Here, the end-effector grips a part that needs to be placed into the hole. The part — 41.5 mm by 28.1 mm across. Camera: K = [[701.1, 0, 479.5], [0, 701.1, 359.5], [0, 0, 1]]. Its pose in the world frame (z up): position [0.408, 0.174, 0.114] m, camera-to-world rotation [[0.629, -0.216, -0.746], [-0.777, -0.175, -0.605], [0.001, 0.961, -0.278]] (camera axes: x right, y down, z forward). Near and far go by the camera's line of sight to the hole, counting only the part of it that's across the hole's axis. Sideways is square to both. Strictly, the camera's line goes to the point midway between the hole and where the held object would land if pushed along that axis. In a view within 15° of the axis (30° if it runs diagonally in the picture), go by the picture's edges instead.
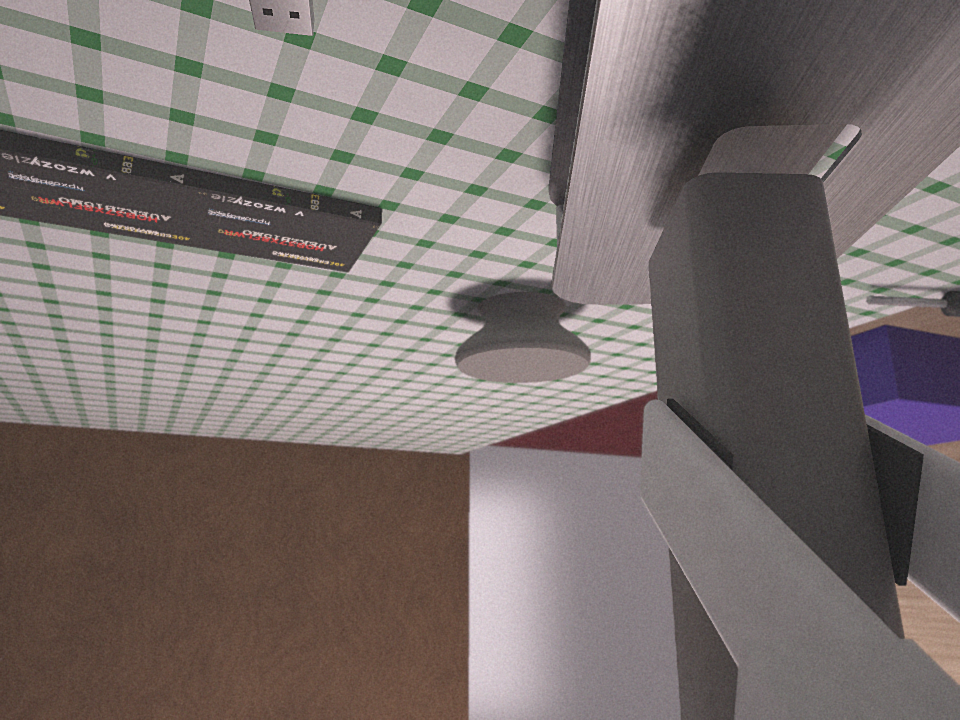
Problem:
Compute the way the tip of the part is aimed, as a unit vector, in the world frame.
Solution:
[-0.05, -0.07, -1.00]
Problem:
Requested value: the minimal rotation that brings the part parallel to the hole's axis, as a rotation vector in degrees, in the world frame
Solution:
[4, -3, 0]
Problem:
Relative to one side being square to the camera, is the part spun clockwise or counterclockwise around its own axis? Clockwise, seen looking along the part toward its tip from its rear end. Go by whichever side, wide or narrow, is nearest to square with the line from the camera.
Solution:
clockwise
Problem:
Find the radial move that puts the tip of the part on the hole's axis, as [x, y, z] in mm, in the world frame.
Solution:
[8.4, -0.9, 0.0]
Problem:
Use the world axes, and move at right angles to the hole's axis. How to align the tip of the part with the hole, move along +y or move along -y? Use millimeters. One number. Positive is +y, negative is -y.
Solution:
-0.9
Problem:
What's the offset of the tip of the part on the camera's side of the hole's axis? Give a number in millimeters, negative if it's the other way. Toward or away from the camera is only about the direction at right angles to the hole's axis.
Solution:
-3.2
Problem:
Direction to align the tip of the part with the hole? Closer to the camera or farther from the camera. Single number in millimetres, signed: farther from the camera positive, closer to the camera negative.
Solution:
-3.2
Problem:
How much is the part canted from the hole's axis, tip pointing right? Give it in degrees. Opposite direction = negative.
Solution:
-1
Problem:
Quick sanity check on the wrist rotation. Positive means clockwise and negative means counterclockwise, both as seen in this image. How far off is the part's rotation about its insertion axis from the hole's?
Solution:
2°
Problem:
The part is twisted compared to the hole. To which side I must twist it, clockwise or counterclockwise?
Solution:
Counterclockwise
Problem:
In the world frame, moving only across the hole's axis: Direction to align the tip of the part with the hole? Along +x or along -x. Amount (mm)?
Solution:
+x, 8.4 mm
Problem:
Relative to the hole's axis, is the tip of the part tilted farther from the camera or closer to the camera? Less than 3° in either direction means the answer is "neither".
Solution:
farther
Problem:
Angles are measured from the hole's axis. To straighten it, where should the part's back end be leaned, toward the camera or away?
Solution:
It should be leaned away from the camera.
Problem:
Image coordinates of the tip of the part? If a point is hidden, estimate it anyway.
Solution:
(726, 229)
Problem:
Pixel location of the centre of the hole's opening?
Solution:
(759, 181)
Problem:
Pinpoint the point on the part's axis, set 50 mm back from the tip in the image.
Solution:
(752, 446)
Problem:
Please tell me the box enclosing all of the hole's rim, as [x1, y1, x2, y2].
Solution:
[672, 123, 872, 226]
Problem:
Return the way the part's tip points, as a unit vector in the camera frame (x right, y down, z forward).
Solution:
[0.02, -0.93, 0.36]
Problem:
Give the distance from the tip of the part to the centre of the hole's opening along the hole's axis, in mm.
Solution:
8.4 mm
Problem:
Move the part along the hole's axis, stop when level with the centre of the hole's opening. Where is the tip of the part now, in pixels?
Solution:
(723, 195)
